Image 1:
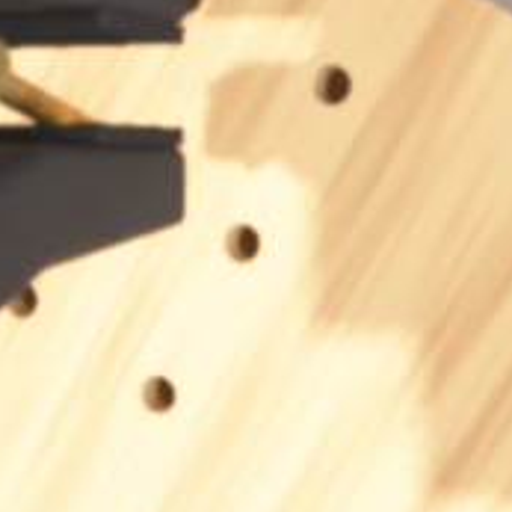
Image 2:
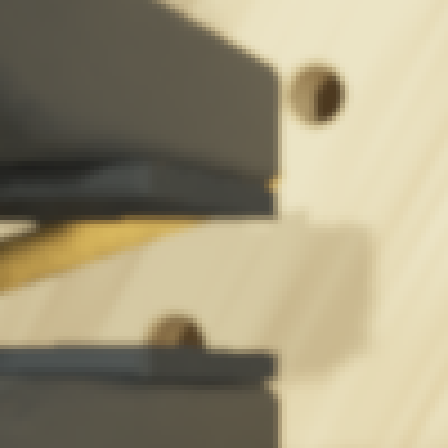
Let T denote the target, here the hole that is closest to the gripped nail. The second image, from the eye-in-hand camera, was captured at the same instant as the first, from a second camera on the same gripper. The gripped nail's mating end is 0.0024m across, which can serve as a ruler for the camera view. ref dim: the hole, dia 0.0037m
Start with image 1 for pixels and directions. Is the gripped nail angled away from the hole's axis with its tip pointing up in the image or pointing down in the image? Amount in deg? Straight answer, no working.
11.9° down
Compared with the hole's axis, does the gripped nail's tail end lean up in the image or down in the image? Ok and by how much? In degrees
11.9° up
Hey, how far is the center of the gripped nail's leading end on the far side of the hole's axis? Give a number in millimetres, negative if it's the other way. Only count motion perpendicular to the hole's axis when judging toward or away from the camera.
1.2
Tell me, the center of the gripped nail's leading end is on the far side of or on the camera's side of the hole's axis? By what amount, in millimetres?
1.2 mm to the far side
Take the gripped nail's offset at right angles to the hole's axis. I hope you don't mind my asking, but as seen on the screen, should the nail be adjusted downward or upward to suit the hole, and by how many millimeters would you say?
Downward, 5.6 mm
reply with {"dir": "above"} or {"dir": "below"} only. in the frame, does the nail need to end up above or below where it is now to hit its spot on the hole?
{"dir": "below"}
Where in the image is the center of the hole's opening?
(241, 243)
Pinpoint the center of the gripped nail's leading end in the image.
(187, 185)
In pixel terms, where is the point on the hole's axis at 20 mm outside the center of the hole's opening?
(159, 254)
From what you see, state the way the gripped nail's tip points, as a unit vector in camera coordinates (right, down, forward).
[0.19, 0.21, 0.96]
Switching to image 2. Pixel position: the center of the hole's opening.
(315, 94)
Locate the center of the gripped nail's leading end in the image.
(282, 173)
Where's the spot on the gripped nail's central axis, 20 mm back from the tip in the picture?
(128, 223)
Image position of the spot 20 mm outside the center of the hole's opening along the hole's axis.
(172, 48)
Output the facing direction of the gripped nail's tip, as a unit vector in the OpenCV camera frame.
[0.19, -0.21, 0.96]
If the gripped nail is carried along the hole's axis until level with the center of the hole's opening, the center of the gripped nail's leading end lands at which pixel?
(342, 188)
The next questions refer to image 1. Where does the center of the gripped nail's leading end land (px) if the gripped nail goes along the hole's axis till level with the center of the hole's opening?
(223, 184)
